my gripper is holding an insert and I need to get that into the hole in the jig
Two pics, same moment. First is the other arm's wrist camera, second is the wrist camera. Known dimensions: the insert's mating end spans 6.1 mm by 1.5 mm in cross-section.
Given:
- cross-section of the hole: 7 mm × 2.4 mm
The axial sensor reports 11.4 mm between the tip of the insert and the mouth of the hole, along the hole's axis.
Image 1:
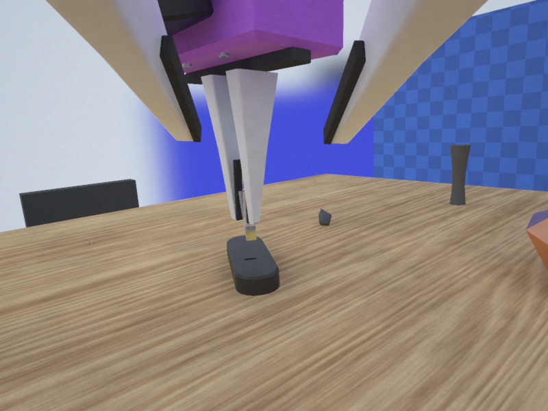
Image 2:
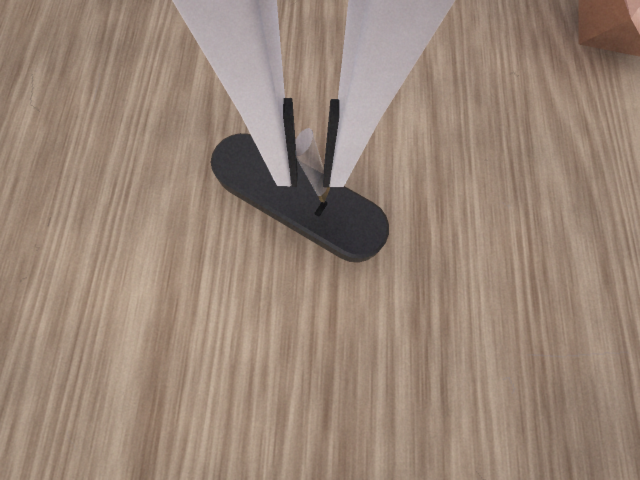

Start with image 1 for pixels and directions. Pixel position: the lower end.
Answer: (251, 240)
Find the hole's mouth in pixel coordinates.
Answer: (250, 258)
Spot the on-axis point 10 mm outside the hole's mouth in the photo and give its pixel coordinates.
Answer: (249, 242)
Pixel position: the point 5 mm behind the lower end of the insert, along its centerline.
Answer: (250, 231)
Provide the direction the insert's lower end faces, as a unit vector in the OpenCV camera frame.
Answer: [0.12, 0.99, -0.07]
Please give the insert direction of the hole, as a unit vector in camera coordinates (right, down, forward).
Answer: [0.06, 0.98, 0.21]
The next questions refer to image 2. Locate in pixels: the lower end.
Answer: (325, 195)
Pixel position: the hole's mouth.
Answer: (321, 208)
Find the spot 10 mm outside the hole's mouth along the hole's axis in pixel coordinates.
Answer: (321, 198)
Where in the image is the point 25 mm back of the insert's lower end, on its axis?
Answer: (306, 151)
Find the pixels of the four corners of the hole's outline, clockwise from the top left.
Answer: (323, 199), (328, 202), (319, 216), (313, 213)
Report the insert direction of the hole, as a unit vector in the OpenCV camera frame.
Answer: [-0.02, 0.24, 0.97]
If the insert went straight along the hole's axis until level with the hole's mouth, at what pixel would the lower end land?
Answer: (324, 206)
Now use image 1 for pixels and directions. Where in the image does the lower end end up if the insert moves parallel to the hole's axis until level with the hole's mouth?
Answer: (252, 258)
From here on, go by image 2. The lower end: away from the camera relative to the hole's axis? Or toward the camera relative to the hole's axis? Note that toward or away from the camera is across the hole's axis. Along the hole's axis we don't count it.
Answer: away
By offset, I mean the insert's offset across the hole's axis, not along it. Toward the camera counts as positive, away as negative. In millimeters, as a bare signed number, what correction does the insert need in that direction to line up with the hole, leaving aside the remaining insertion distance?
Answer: 0.9
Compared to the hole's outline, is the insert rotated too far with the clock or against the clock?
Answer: against
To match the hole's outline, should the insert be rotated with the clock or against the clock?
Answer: with
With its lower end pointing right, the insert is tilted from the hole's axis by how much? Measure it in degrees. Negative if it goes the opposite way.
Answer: +14.6
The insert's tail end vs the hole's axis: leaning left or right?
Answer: left
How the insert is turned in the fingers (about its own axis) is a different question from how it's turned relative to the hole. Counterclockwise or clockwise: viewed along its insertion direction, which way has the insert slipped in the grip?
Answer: It has slipped clockwise in the grip.
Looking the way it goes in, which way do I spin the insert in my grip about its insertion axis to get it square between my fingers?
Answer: Counterclockwise
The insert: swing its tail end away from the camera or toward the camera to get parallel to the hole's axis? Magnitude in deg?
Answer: toward, 7.3°
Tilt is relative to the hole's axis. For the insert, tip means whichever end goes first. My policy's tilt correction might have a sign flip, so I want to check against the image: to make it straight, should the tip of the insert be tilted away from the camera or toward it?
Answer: The tip should be tilted away from the camera.
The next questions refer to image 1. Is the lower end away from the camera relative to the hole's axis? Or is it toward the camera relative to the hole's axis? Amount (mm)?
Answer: toward, 0.5 mm
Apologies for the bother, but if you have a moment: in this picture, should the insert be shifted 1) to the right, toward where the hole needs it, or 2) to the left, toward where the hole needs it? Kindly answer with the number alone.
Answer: 2
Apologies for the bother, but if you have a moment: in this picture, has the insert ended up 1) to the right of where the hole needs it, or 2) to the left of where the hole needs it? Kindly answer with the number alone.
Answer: 1
